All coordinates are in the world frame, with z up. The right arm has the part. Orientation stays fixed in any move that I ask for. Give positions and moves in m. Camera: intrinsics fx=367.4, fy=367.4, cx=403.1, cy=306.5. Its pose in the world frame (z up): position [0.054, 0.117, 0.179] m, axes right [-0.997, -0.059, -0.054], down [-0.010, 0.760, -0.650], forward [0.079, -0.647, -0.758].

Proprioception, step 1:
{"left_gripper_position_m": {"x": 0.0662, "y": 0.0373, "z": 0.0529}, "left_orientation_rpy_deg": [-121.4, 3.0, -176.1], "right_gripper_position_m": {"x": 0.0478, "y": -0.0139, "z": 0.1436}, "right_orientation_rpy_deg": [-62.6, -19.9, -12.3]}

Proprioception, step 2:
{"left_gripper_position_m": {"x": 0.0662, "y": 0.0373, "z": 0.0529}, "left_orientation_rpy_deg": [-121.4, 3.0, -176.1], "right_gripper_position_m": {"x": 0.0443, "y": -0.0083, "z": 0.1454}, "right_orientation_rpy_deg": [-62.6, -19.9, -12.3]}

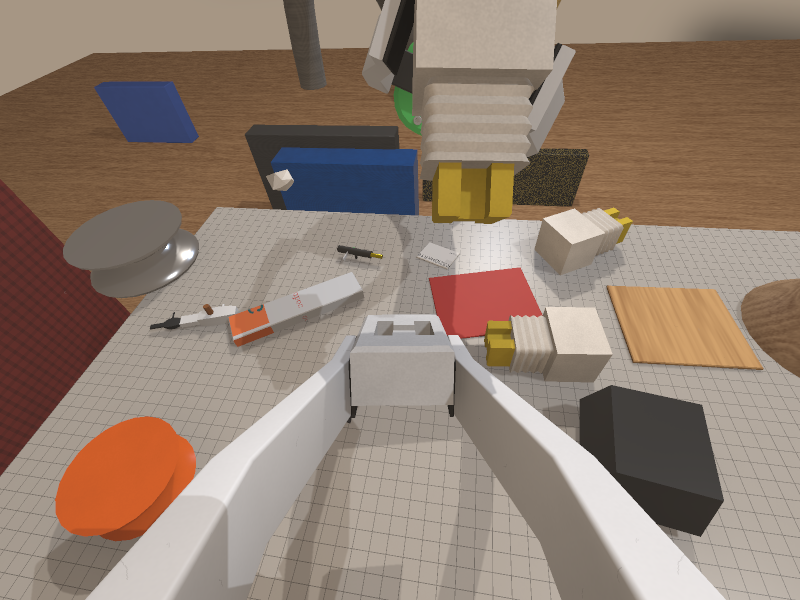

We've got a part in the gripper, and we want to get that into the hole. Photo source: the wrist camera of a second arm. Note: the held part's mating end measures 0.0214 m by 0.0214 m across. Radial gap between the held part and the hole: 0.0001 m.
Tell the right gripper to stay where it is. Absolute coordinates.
{"x": 0.0443, "y": -0.0083, "z": 0.1454}

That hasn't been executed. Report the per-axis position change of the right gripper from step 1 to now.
{"x": -0.0035, "y": 0.0056, "z": 0.0018}
